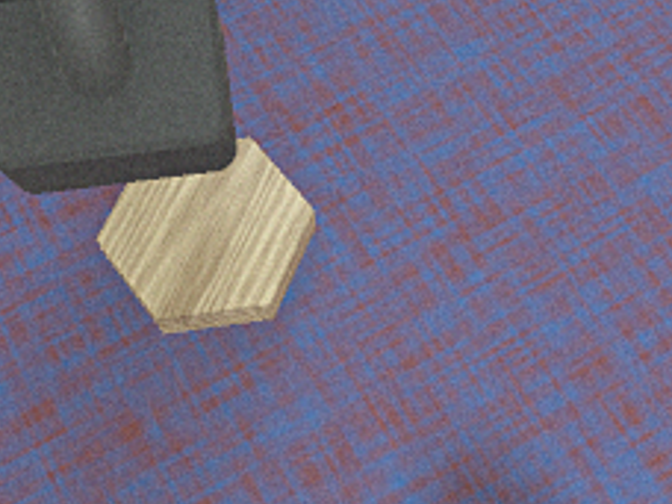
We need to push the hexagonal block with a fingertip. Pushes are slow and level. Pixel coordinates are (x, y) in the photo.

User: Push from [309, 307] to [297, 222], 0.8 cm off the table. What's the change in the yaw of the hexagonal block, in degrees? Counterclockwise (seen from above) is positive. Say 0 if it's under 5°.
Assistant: 17
